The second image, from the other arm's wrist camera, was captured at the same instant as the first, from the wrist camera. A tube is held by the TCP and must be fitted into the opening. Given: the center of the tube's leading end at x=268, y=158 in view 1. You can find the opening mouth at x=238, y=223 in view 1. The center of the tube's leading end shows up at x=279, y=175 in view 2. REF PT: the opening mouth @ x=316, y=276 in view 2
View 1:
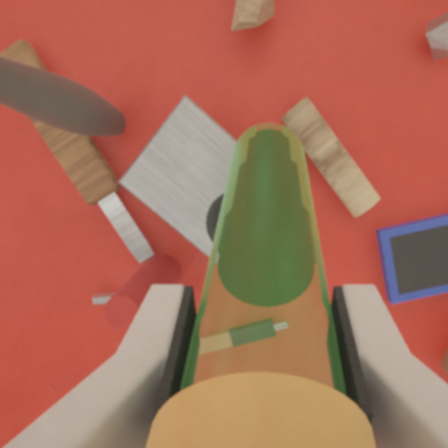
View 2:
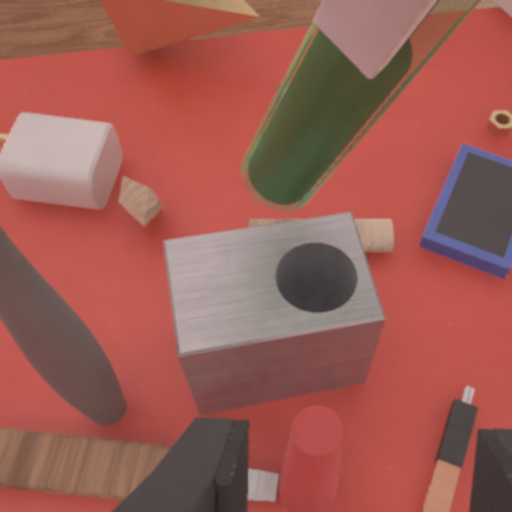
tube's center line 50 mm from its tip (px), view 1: x=267, y=221
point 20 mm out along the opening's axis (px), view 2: x=319, y=244
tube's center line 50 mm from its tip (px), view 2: x=332, y=96
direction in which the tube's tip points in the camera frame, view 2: [-0.35, 0.22, 0.91]
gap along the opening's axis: 22.3 mm
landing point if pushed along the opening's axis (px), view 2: x=279, y=215
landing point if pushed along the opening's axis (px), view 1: x=268, y=160
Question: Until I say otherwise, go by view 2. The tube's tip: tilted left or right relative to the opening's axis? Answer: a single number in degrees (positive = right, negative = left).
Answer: -17
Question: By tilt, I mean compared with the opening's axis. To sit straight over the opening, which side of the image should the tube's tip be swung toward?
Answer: Right
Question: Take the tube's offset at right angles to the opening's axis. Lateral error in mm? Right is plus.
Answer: -14.3 mm
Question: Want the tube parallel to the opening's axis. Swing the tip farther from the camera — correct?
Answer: no
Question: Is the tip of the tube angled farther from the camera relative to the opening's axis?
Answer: yes
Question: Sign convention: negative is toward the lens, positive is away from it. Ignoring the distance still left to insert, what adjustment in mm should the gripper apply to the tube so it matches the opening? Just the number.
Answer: -25.9
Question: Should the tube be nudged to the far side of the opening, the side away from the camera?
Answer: No
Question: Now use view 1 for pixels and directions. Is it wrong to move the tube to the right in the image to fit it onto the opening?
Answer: Yes
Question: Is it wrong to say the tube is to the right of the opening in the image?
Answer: No
